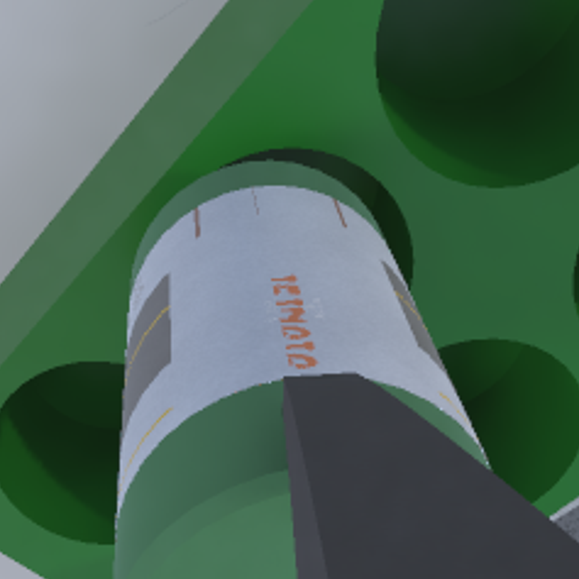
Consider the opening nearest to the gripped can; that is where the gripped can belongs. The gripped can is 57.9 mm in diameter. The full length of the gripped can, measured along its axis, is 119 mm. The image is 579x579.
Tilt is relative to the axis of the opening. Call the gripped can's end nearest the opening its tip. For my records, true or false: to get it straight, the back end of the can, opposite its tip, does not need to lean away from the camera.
False

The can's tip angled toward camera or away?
away

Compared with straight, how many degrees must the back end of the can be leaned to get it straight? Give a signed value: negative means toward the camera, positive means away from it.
+3.4°

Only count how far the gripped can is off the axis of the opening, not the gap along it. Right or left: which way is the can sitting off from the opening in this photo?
left

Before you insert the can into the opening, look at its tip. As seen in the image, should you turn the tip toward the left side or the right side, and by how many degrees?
The right side, 2.0 degrees

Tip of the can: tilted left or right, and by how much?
Left by 2.0°

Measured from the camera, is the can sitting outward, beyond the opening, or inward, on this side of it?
Inward

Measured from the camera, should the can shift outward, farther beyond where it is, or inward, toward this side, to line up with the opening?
Outward

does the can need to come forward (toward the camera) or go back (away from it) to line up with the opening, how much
back, 2.5 mm
